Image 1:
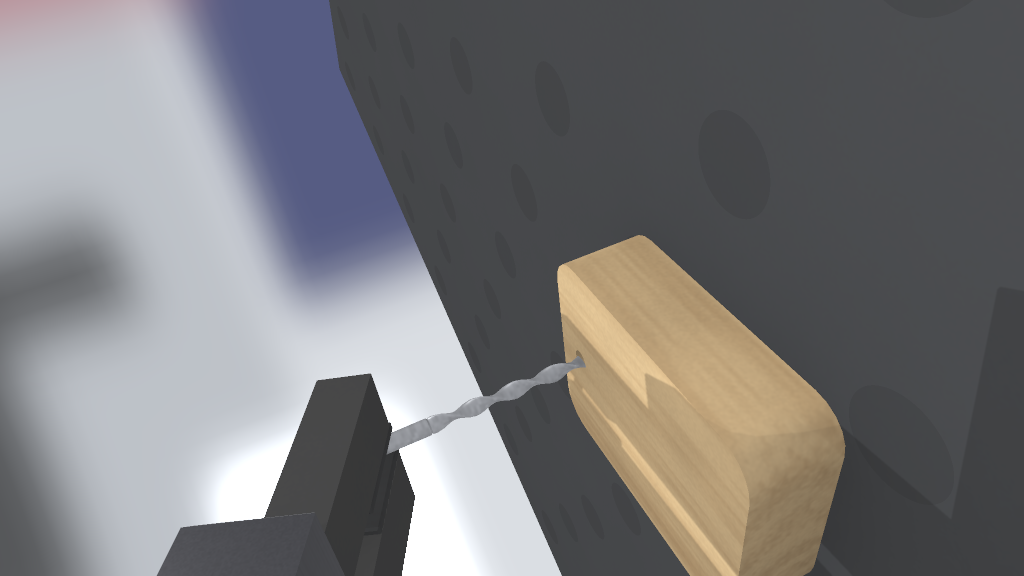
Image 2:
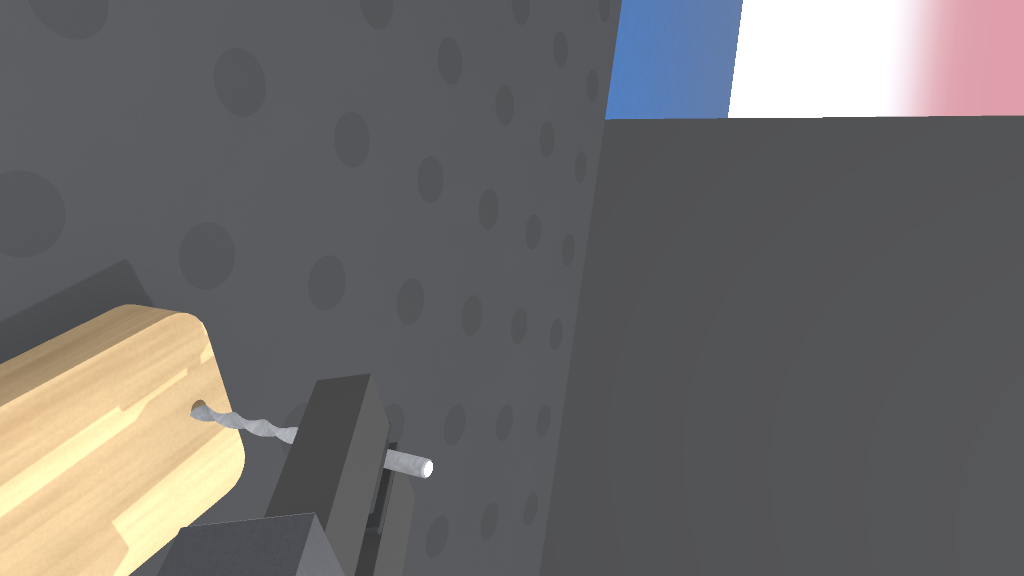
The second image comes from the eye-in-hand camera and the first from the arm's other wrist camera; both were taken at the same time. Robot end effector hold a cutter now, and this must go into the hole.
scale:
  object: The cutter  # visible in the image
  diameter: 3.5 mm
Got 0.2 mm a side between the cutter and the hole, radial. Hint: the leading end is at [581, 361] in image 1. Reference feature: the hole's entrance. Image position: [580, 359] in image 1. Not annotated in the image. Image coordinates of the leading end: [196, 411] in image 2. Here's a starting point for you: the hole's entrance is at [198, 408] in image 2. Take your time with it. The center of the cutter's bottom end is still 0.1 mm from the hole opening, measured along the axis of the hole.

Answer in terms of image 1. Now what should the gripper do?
Shift the cutter 1 mm toward the top of the picture and 1 mm away from the viewer. Then push it straight in.
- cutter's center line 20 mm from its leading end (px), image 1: [494, 398]
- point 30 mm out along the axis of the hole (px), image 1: [448, 415]
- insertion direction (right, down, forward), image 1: [0.90, -0.35, 0.25]
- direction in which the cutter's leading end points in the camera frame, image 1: [0.90, -0.35, 0.25]
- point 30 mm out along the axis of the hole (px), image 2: [300, 433]
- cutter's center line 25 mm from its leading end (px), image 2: [279, 432]
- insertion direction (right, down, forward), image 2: [-0.89, -0.10, 0.45]
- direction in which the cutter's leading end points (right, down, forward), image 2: [-0.89, -0.10, 0.45]
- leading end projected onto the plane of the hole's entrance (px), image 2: [195, 411]
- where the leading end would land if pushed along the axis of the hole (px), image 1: [582, 361]
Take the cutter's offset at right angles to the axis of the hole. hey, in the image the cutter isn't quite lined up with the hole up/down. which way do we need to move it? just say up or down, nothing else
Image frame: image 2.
up
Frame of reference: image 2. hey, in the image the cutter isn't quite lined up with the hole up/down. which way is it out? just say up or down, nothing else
down
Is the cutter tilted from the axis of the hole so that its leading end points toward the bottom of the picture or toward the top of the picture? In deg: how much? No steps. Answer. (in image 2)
0°
